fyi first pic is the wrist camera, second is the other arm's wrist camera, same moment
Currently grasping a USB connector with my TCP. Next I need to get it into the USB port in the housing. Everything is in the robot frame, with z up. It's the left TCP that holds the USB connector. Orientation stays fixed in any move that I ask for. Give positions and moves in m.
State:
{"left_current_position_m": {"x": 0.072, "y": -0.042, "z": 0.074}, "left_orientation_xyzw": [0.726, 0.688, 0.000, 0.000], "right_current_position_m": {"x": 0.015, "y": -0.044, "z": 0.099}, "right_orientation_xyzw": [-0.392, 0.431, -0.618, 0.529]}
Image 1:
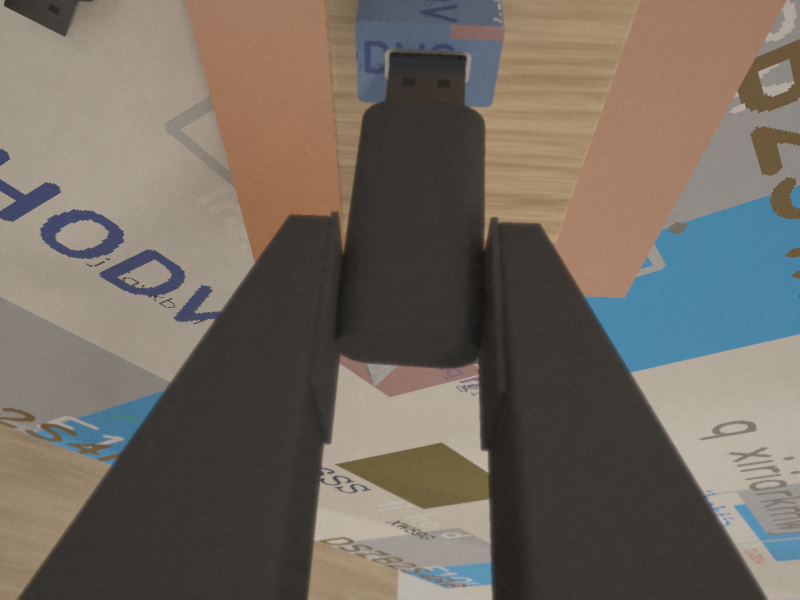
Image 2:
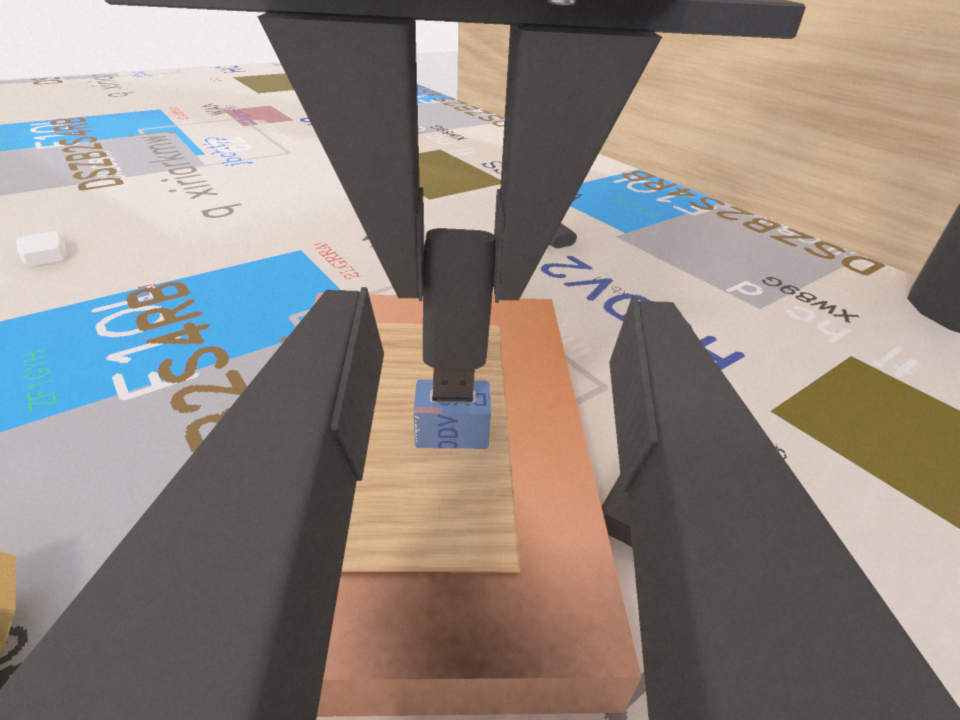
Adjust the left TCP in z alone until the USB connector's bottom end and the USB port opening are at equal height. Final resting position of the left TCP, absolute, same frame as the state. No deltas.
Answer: {"x": 0.072, "y": -0.042, "z": 0.072}
